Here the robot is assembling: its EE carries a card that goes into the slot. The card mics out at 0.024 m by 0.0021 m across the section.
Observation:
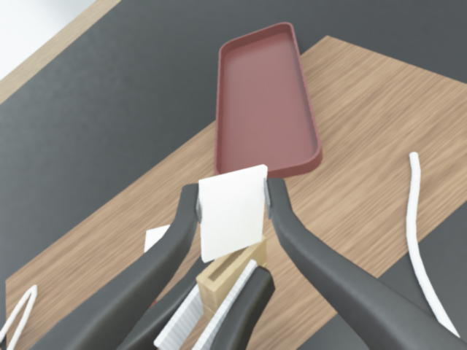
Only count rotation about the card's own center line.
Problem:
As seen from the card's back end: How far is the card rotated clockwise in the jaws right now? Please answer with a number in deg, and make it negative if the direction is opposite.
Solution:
-30
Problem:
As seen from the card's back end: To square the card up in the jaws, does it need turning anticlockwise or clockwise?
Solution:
Clockwise
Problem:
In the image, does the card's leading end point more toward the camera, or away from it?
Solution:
Away
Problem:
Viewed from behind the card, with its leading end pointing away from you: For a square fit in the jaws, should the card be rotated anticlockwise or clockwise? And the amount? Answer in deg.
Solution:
30° clockwise
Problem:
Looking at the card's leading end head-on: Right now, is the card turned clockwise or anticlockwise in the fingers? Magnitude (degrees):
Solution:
30° clockwise
